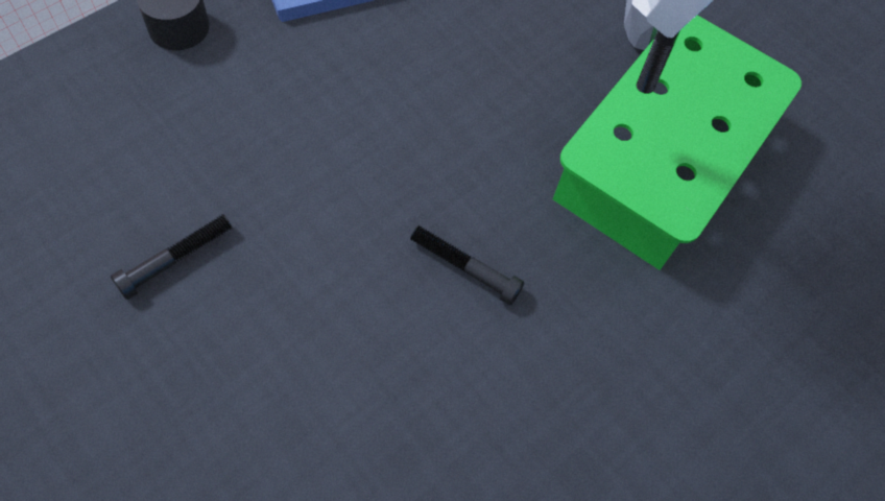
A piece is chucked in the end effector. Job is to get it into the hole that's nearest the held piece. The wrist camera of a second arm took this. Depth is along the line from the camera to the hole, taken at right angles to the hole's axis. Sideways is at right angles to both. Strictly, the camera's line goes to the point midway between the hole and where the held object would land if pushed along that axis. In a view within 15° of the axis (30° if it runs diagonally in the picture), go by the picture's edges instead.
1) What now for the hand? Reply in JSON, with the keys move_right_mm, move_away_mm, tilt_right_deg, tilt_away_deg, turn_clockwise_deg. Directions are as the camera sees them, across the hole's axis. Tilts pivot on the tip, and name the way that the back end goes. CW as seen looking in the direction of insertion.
{"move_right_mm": -0.3, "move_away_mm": 0.0, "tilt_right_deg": 1, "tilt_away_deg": -1, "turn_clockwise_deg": 0}
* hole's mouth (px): [623, 132]
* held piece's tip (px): [645, 86]
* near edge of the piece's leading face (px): [642, 93]
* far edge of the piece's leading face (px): [648, 80]
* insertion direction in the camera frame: [-0.07, 0.44, 0.90]
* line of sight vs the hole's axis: 38°
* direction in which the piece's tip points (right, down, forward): [-0.06, 0.47, 0.88]
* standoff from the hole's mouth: 25 mm
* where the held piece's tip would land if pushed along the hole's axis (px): [623, 132]
